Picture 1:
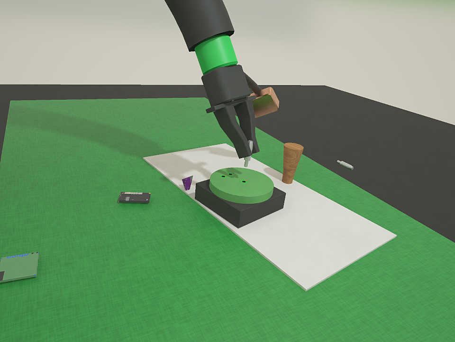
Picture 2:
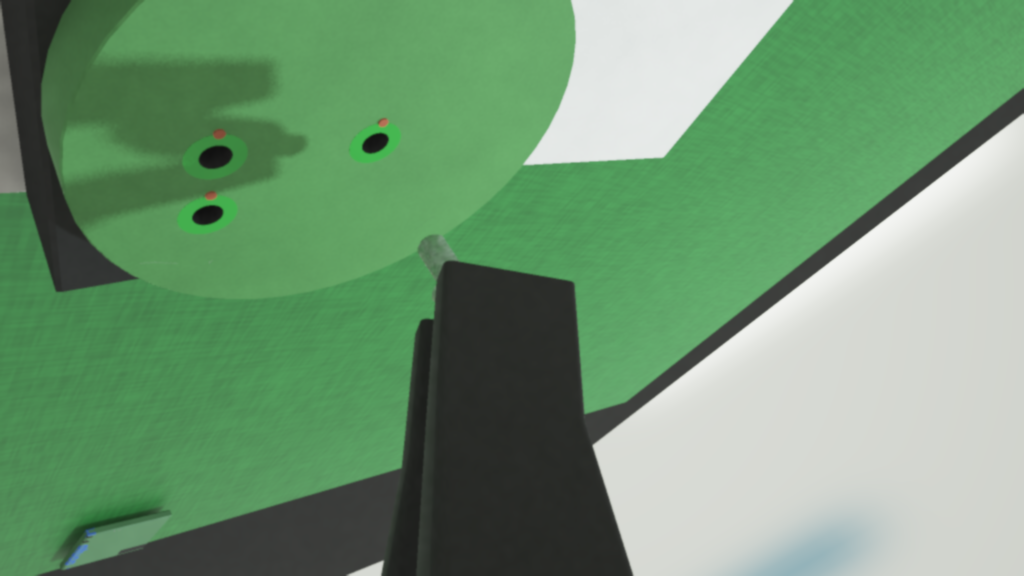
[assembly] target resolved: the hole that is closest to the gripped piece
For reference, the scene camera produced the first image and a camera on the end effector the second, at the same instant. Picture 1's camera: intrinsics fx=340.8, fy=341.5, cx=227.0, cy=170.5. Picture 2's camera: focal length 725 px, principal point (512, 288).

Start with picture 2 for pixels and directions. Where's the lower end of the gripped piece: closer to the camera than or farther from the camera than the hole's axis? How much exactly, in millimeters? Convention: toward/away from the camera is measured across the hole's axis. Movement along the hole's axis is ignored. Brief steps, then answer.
Picture 2: tip at (428, 242), hole at (375, 143)
Picture 1: tip at (245, 166), hole at (243, 181)
Let g be the gap along the axis, d the offset away from picture 2's camera, and s the offset to the right in picture 2
s ≈ -0.5 mm
In picture 2 it looks 20.1 mm out along the axis: 0.8 g + 0.6 d = 20.1
In picture 1 it looks 23.1 mm out along the axis: 0.9 g - 0.43 d - 0.05 s = 23.1
Solving: g = 25.4 mm, d = -0.4 mm
=> closer, 0.4 mm
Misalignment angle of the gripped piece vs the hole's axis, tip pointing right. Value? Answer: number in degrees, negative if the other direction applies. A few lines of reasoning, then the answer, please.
Tip at (428, 242)
10 mm back along its center line: (454, 281)
If it were straight, that would be at (452, 284)
The difference has a component of 2.9 px right
At about 5.6 px/mm, that's 2.9 / 5.6 = 0.5 mm
Its rear end leans asin(0.5 / 10) = 3° that way, so its tip points left
=> -3
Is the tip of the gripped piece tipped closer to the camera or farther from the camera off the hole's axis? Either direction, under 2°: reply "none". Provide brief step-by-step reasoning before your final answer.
Tip at (428, 242)
10 mm back along its center line: (454, 281)
If it were straight, that would be at (452, 284)
The difference has a component of 2.3 px closer to the camera
At about 2.36 px/mm, that's 2.3 / 2.36 = 1.0 mm
Its rear end leans asin(1.0 / 10) = 6° that way, so its tip points farther from the camera
=> farther
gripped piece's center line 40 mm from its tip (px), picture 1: (250, 141)
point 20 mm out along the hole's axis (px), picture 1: (245, 169)
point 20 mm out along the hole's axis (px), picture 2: (418, 219)
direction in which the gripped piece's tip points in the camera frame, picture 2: [-0.51, -0.73, 0.46]
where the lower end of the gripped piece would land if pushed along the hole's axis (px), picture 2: (372, 143)
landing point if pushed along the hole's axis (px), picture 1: (243, 181)
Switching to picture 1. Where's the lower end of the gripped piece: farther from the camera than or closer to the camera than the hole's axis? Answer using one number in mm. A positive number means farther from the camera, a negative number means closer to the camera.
0.4
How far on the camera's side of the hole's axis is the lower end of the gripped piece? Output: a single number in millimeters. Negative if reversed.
-0.4
